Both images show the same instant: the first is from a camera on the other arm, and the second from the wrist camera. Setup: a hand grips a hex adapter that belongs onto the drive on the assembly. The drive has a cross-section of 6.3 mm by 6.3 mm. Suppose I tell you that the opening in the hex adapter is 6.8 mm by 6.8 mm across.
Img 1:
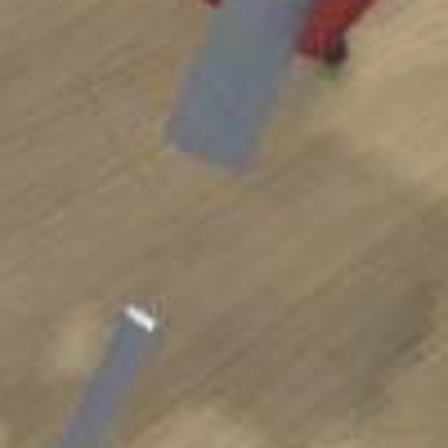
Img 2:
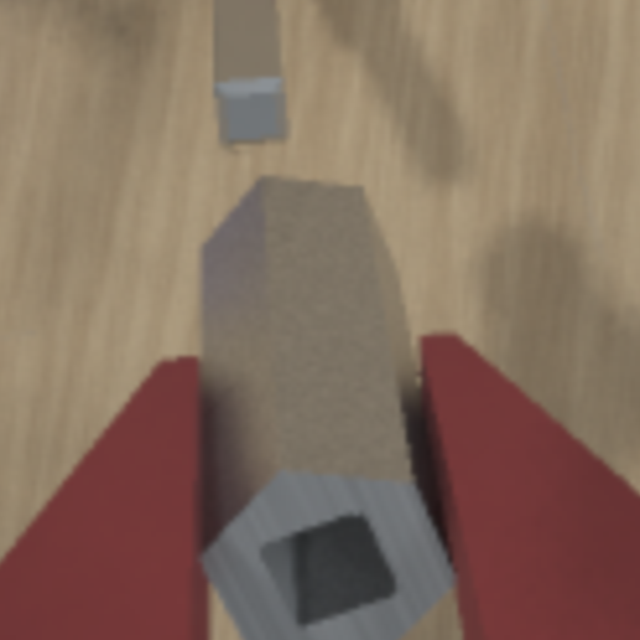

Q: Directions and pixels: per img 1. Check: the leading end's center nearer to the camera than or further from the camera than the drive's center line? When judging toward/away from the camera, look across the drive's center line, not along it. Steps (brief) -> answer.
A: Img 1: leading end at (207, 151), drive at (150, 312)
Img 2: leading end at (299, 257), drive at (251, 116)
Let g be the gap along the axis, d the offset away from img 1's camera, and s the offset to the right in img 1
s ≈ -2.6 mm
In img 1 it looks 25.7 mm out along the axis: 0.93 g + 0.37 d = 25.7
In img 2 it looks 11.1 mm out along the axis: 0.4 g + 0.82 d + 0.41 s = 11.1
Solving: g = 27.0 mm, d = 1.7 mm
Answer: further
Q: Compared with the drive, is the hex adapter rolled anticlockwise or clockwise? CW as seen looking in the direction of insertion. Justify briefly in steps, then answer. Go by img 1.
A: Across its leading end, its midline runs from (167, 131) to (247, 171)
Matched to the drive, that would run from (172, 129) to (242, 172)
So it's rolled about 17° anticlockwise
Answer: anticlockwise
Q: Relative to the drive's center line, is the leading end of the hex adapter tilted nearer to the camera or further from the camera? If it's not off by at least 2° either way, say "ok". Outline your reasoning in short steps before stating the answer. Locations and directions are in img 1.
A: If it were straight, the hex adapter would be seen about 75° from end-on
It's seen about 75° from end-on
Its back end leans 75 - 75 = 0°
Answer: ok
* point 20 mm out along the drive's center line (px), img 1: (202, 201)
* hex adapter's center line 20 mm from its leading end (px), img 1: (261, 32)
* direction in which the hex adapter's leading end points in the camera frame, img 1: [-0.39, 0.86, 0.33]
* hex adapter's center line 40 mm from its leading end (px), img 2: (328, 555)
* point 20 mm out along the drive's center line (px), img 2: (257, 214)
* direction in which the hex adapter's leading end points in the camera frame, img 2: [-0.08, -0.53, 0.85]
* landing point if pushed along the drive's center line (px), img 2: (286, 120)
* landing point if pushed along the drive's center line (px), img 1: (137, 301)
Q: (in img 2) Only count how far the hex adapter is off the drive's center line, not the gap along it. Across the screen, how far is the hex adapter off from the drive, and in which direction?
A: 3.1 mm to the right
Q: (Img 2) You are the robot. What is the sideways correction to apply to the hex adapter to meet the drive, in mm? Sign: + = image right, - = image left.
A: -3.1 mm
